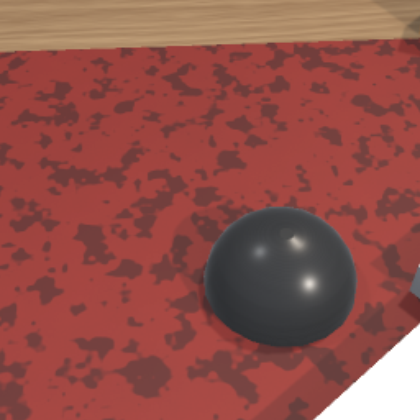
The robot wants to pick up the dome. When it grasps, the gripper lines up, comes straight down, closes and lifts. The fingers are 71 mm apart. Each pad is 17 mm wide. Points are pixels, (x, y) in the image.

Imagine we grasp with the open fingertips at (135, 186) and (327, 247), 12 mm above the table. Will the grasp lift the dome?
No
